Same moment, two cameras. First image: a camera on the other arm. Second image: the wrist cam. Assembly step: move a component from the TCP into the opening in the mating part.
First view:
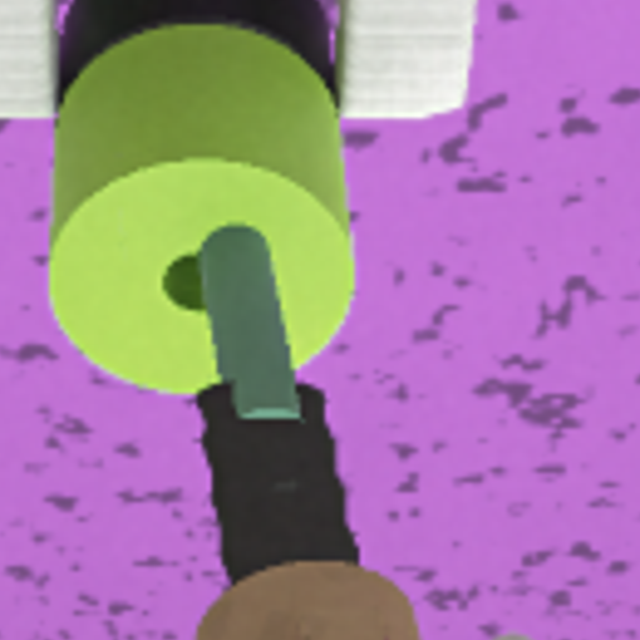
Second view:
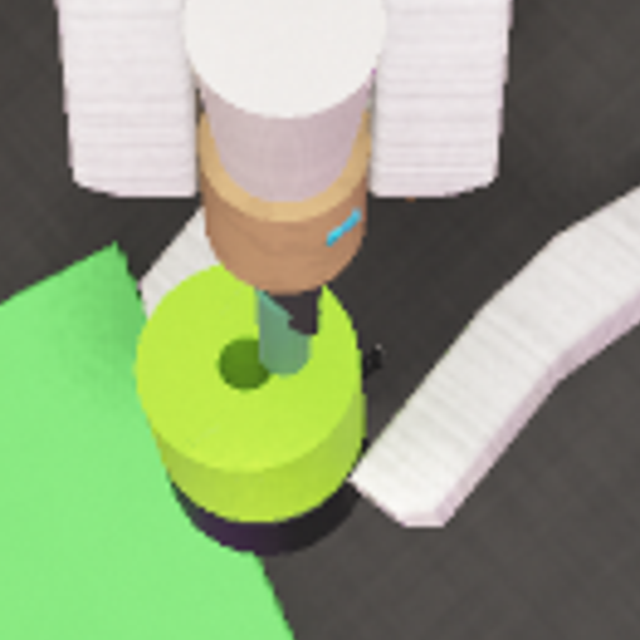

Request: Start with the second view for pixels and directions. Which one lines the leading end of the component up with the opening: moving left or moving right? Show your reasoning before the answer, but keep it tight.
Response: Tip at (284, 352), opening at (246, 363)
Gap along the axis ≈ 0.3 mm
Pushed straight in, it lands at (284, 353)
Its miss has a component of 39.7 px right
Scale that way ≈ 12.67 px/mm
Offset = 39.7 / 12.67 = 3.1 mm
Answer: left
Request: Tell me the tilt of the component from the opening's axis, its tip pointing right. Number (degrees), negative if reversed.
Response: -3
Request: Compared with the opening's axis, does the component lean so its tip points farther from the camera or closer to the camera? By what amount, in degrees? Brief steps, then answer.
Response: If it were straight, the component would be seen about 22° from end-on
It's seen about 18° from end-on
Its rear end leans 22 - 18 = 4° closer to the camera, so its tip points farther from the camera
Answer: 4° farther
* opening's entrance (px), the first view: (201, 282)
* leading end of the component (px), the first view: (233, 250)
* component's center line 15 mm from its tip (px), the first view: (266, 431)
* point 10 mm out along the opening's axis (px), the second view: (235, 315)
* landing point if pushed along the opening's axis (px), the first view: (233, 247)
